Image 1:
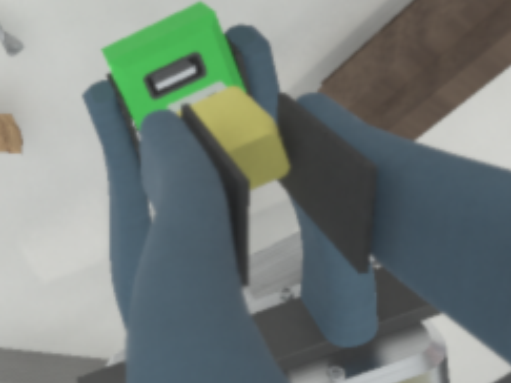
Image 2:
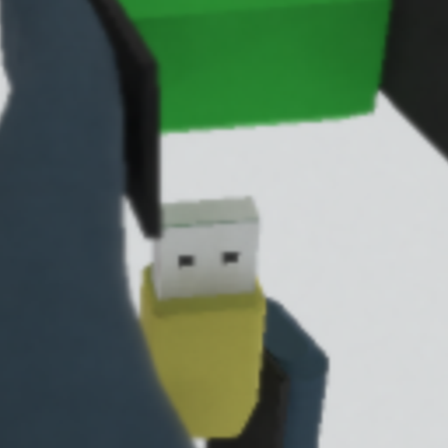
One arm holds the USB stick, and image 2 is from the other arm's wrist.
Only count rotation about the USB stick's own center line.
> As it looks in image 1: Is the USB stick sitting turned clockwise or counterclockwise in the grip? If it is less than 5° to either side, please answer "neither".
counterclockwise

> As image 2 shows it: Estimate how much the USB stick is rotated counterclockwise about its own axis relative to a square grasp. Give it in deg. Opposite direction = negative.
-20

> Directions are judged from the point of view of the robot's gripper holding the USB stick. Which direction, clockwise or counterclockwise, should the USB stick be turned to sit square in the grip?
clockwise
